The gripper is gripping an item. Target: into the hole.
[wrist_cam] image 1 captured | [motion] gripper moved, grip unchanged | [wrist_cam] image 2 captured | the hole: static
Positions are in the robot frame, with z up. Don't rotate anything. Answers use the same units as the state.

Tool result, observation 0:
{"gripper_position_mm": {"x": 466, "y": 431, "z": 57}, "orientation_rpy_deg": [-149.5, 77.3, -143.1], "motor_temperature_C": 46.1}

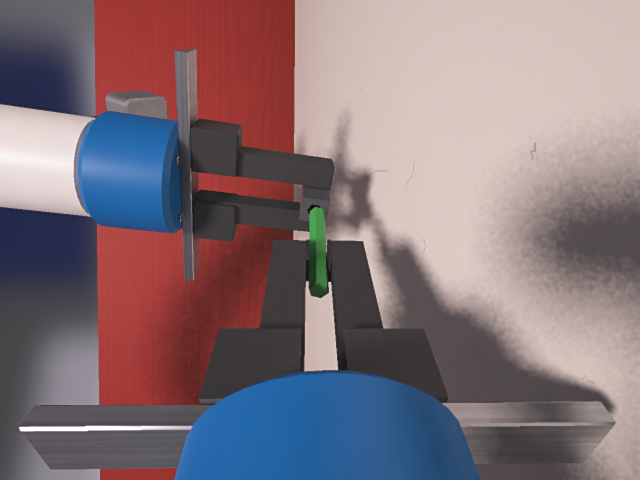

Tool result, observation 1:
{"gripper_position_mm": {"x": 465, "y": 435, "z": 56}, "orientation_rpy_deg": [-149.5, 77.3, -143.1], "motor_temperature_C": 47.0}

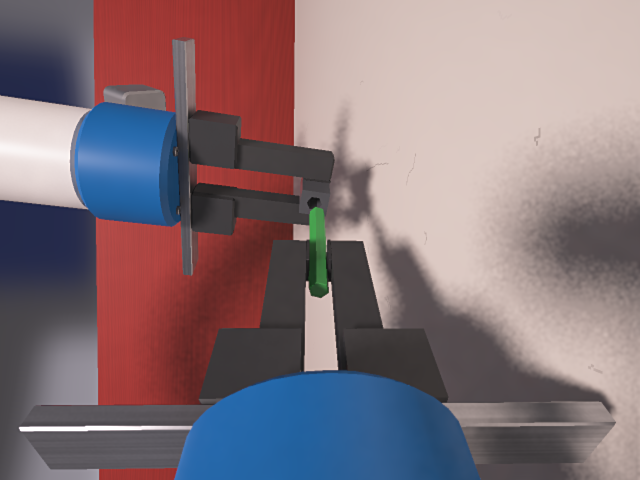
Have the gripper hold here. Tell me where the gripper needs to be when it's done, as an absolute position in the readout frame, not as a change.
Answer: {"x": 465, "y": 435, "z": 56}
